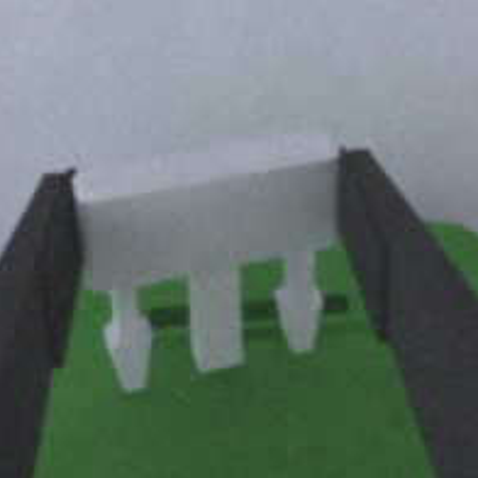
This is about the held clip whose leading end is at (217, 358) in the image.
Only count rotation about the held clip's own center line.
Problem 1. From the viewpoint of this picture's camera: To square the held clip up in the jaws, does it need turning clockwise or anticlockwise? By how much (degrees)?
12° clockwise
